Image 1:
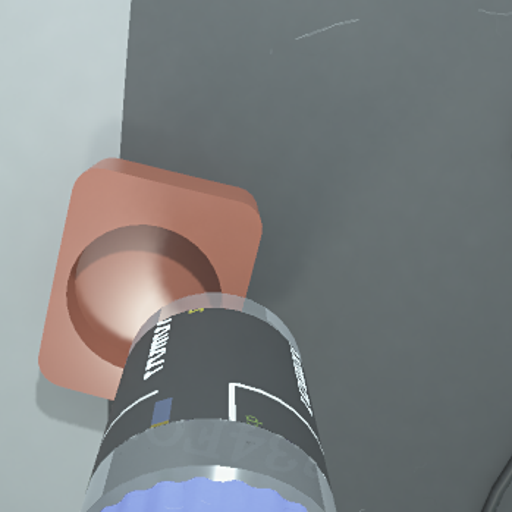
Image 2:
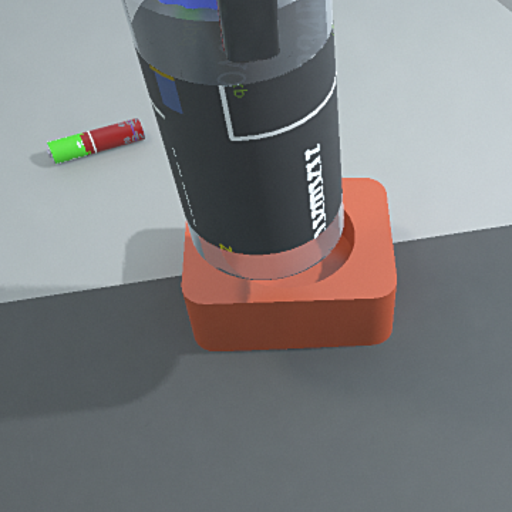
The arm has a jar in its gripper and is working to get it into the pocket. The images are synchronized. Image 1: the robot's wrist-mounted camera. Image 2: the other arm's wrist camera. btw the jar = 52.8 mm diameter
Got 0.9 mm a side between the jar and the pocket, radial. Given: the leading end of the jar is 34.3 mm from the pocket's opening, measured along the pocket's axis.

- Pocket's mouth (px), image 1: [143, 300]
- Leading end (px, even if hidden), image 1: [214, 370]
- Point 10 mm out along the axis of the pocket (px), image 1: [140, 309]
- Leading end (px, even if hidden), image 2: [268, 224]
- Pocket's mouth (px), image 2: [287, 235]
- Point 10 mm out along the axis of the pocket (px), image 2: [286, 217]
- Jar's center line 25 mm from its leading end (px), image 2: [258, 170]
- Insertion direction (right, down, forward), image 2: [-0.06, 0.54, 0.84]
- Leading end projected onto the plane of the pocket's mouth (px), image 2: [274, 287]
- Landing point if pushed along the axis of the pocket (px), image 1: [215, 332]
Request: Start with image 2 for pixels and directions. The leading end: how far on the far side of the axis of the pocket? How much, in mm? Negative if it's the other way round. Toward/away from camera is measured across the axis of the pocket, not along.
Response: -26.5
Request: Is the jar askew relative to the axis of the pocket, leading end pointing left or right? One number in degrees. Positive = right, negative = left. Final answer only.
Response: +3
